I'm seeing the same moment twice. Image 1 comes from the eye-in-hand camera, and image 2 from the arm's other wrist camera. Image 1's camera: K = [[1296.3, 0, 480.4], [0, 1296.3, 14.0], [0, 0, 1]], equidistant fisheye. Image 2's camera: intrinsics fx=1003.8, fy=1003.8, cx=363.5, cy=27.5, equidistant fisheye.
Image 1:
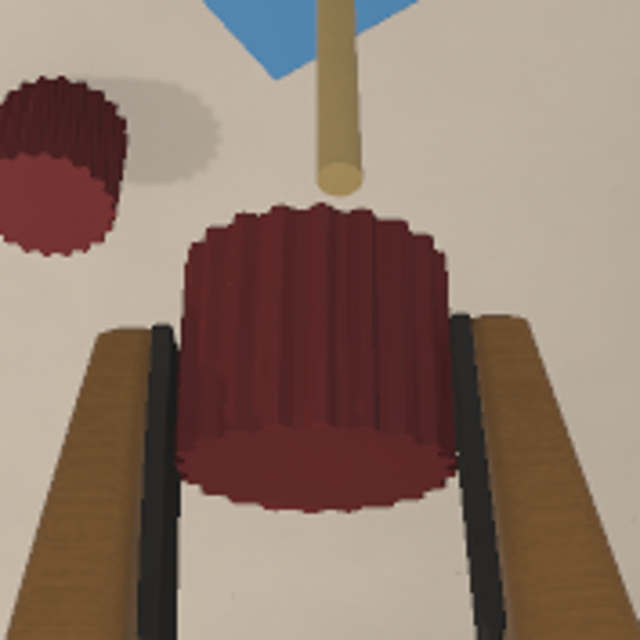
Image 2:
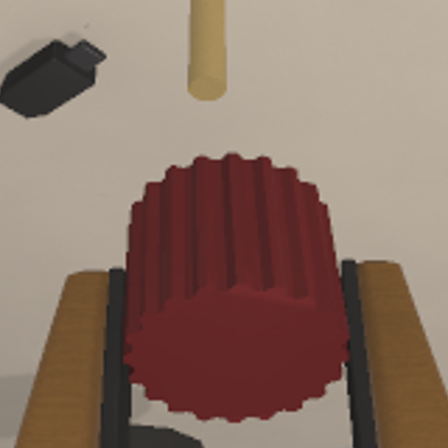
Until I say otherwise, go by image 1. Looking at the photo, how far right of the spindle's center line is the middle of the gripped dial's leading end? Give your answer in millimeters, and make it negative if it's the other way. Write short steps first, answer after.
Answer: Leading end at [316, 269], spindle at [339, 179]
Gap along the axis ≈ 18.6 mm
Pushed straight on, it lands at [315, 145]
Its miss has a component of 23.7 px left
Scale that way ≈ 9.02 px/mm
Offset = 23.7 / 9.02 = 2.6 mm
Answer: -2.6
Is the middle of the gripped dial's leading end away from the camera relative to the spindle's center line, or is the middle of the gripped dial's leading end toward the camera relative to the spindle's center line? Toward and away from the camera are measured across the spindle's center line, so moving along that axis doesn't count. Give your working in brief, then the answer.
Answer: Image 1: leading end at [316, 269], spindle at [339, 179]
Image 2: leading end at [229, 228], spindle at [207, 89]
Let g be the gap along the axis, d the offset away from image 1's camera, and s the offset to the right in image 1
s ≈ -2.6 mm
In image 1 it looks 8.8 mm out along the axis: 0.68 g + 0.73 d + 0.01 s = 8.8
In image 2 it looks 17.9 mm out along the axis: 0.79 g - 0.61 d + 0.02 s = 17.9
Solving: g = 18.6 mm, d = -5.3 mm
Answer: Toward
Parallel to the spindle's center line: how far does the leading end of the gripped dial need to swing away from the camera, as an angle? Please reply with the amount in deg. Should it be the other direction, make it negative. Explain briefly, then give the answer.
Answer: If it were straight, the gripped dial would be seen about 47° from end-on
It's seen about 62° from end-on
Its rear end leans 62 - 47 = 15° away from the camera, so its leading end points toward the camera
Answer: 15
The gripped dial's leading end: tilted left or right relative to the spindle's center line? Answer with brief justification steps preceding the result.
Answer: Leading end at [316, 269]
20 mm back along its center line: [315, 460]
If it were straight, that would be at [320, 433]
The difference has a component of 6.3 px left
At about 11.14 px/mm, that's 6.3 / 11.14 = 0.6 mm
Its rear end leans asin(0.6 / 20) = 2° that way, so its leading end points right
Answer: Right
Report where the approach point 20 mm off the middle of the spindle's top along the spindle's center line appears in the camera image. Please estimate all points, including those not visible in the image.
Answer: [344, 314]
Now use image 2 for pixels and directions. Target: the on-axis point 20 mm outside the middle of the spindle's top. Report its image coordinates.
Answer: [207, 218]
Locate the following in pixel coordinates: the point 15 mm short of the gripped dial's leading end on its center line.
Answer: [234, 318]
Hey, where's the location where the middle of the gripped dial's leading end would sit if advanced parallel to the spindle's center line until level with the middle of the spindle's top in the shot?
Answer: [227, 111]
